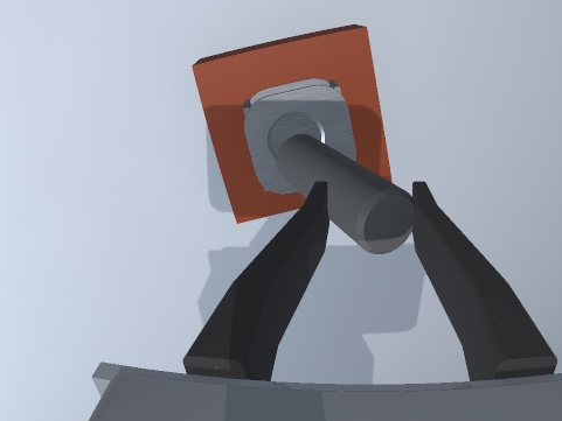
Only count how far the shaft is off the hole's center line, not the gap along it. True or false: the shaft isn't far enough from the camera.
False
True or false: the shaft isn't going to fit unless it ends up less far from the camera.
True
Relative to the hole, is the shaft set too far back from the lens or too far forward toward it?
Too far back from the lens, 5.7 mm.
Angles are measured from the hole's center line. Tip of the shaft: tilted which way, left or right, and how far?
17° to the left
